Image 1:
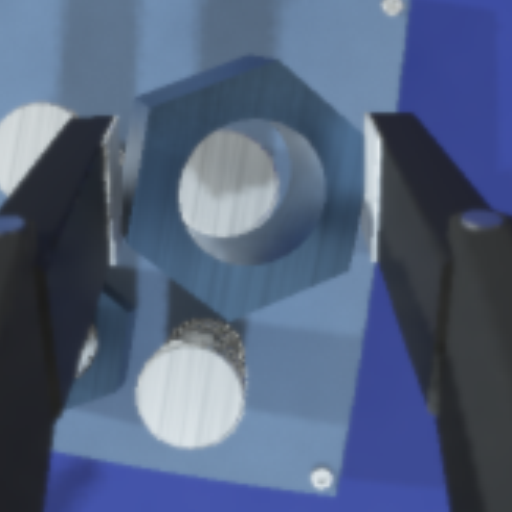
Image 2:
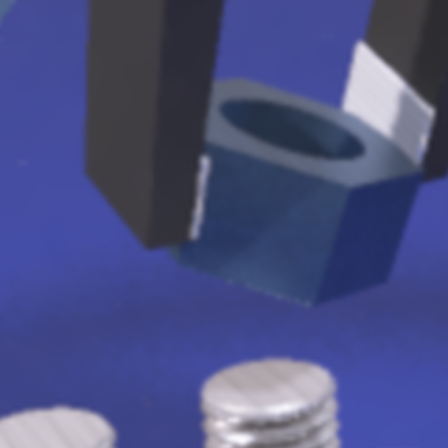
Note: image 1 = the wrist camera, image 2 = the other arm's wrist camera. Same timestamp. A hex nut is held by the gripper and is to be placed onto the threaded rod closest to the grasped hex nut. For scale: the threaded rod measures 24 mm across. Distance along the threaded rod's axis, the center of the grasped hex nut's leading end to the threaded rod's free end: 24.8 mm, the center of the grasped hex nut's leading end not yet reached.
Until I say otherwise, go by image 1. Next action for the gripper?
Tilt the hex nut's back end 14° left and 14° up in the image, pivoting on its leading end. Shift the hex nut 1.0 mm left. Then push it straight on.
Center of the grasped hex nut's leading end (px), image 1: (226, 172)
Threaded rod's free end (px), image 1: (224, 182)
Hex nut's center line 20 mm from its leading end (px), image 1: (253, 193)
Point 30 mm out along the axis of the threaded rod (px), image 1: (220, 170)
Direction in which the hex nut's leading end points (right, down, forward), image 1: [-0.22, -0.13, 0.97]
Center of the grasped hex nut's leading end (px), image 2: (260, 244)
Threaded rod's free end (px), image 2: (267, 383)
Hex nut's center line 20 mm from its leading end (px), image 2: (292, 130)
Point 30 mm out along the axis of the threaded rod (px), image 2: (253, 215)
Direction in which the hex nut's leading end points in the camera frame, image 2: [-0.28, 0.81, 0.51]
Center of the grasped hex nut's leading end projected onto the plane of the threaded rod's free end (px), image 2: (272, 381)
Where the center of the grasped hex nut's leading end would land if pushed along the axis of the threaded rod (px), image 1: (228, 182)
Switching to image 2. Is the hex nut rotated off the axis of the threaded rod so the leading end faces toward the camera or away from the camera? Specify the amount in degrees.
Away, 6°
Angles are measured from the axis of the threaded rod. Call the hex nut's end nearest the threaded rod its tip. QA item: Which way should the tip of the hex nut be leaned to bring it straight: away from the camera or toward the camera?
The tip should be leaned 6° toward the camera.
